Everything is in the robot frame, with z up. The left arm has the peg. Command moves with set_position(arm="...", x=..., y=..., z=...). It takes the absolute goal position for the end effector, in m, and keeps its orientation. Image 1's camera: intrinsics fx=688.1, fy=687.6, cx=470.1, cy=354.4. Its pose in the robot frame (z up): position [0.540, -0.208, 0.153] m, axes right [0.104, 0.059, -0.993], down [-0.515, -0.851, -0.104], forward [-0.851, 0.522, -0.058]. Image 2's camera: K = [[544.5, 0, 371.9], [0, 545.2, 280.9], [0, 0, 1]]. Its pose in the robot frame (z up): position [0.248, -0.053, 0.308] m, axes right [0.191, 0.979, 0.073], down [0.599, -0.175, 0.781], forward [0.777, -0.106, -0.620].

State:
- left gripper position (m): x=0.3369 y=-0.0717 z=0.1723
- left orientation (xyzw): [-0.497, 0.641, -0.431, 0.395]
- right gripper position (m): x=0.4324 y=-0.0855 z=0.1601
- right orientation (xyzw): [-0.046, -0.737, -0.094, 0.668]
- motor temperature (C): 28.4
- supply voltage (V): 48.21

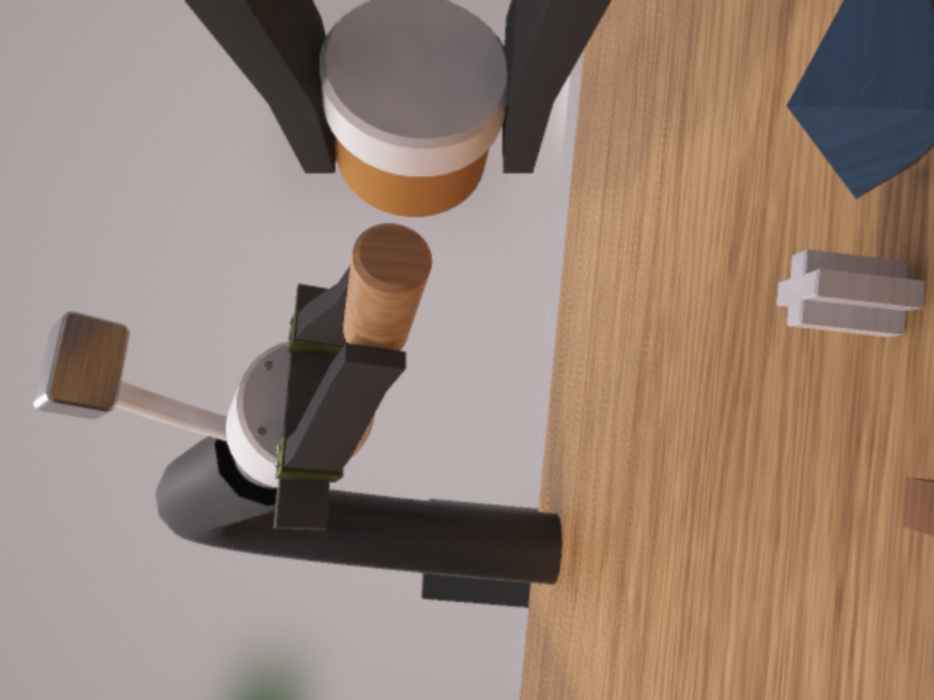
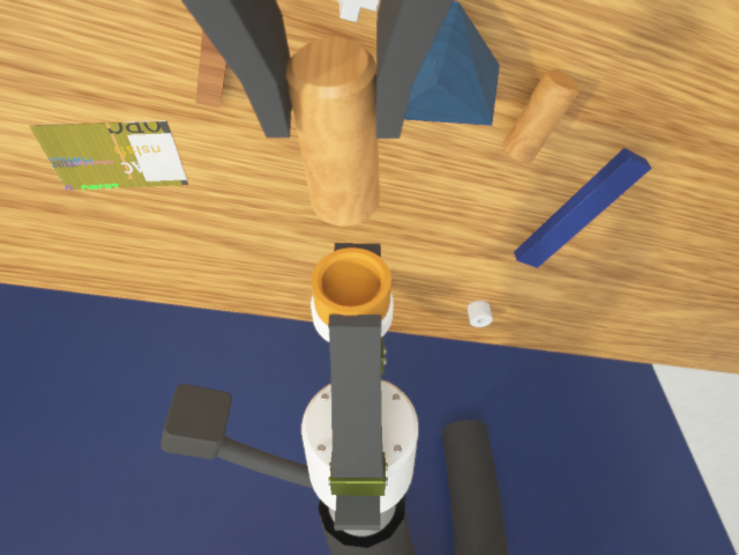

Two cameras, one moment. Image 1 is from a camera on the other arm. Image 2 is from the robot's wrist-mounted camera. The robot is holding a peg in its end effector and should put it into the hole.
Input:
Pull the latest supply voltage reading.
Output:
48.21 V
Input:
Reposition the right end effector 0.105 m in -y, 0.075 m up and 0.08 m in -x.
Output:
set_position(arm="right", x=0.3524, y=-0.1905, z=0.2351)
